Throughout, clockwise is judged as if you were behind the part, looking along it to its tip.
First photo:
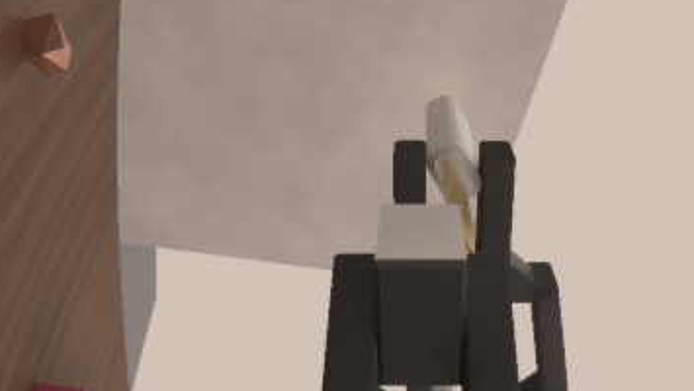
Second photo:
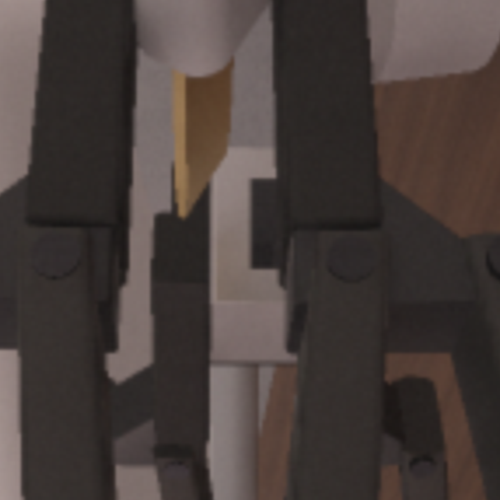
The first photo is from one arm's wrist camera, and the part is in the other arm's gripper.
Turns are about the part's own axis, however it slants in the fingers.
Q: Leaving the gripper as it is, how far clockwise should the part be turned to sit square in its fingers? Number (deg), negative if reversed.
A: -29.5
